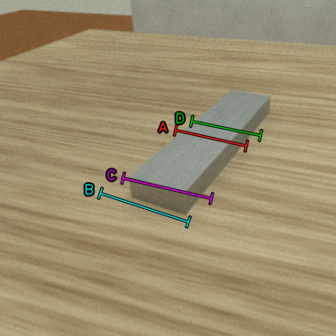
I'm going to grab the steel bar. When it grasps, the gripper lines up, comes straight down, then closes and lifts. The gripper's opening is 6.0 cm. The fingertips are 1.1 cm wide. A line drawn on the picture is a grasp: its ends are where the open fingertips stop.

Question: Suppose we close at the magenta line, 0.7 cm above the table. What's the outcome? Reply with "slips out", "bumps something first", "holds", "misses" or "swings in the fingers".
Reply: swings in the fingers
